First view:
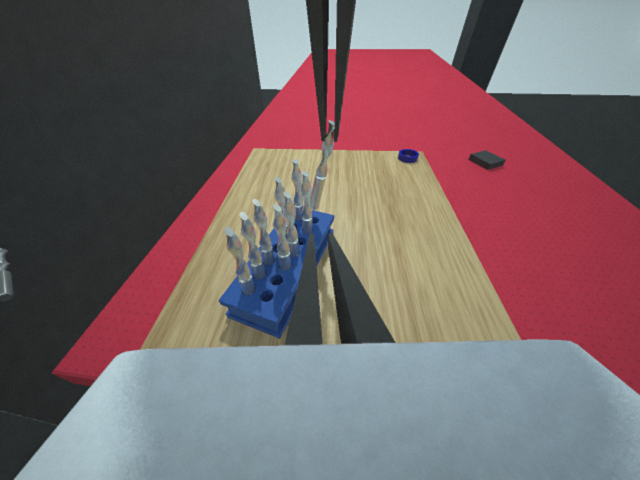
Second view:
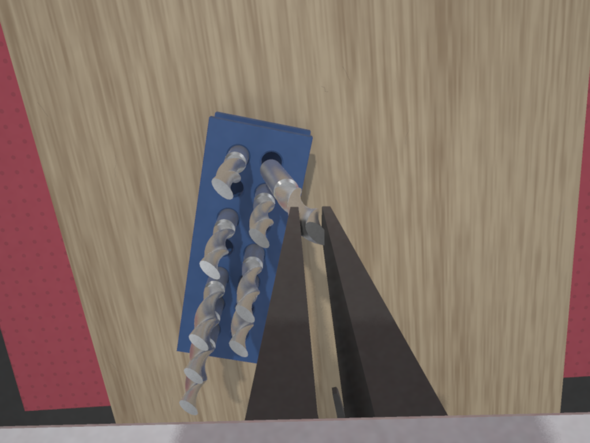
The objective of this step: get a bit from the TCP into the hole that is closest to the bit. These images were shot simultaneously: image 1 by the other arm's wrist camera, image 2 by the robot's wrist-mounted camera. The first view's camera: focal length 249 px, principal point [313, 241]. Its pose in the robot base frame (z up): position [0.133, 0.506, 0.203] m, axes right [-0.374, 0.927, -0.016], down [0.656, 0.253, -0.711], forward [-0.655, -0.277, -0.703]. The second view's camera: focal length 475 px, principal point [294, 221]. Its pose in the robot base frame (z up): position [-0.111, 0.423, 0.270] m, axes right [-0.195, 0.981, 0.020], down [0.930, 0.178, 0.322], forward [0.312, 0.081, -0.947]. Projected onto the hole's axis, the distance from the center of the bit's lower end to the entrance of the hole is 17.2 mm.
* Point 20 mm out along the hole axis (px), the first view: [313, 205]

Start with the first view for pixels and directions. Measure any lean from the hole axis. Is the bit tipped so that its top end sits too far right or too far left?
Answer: right

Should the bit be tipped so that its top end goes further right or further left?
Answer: left
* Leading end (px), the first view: [313, 207]
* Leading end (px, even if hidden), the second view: [270, 169]
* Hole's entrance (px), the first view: [313, 219]

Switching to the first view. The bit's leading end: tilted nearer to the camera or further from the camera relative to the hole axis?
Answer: Further

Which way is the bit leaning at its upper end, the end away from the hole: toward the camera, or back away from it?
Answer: Toward the camera
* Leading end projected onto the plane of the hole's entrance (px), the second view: [271, 162]

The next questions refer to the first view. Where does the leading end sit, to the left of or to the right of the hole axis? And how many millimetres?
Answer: 0.0 mm
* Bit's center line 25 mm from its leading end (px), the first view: [317, 187]

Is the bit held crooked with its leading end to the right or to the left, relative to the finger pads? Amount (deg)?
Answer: Left, 11°

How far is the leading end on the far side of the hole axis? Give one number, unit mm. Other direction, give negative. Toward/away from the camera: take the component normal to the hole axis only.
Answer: 0.0
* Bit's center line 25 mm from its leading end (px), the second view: [280, 183]
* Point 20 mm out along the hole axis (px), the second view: [270, 171]
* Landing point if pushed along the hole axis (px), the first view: [313, 219]
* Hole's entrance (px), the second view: [271, 162]
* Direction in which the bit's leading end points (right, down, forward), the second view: [-0.22, -0.33, 0.92]

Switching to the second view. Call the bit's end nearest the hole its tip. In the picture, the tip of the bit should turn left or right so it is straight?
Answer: right

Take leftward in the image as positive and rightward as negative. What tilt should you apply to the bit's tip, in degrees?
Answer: -11°
